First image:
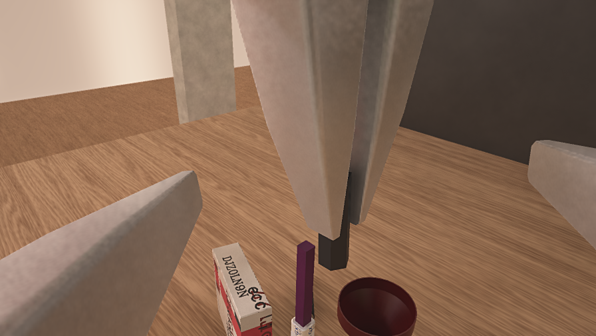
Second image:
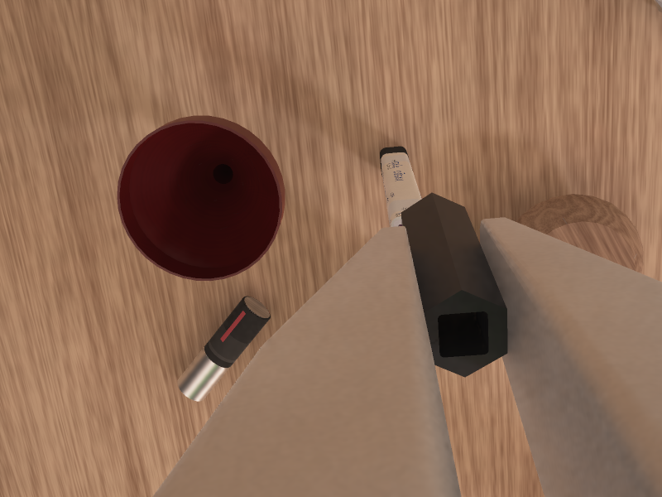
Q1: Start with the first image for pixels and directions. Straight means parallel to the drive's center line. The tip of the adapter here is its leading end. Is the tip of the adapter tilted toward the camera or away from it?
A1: toward
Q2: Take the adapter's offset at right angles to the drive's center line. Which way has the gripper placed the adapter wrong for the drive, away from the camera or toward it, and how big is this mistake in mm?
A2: Toward the camera, 14 mm.
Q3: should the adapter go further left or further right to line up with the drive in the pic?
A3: further left
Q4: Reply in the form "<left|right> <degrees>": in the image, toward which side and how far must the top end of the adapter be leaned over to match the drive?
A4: right 3
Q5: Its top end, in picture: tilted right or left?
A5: left
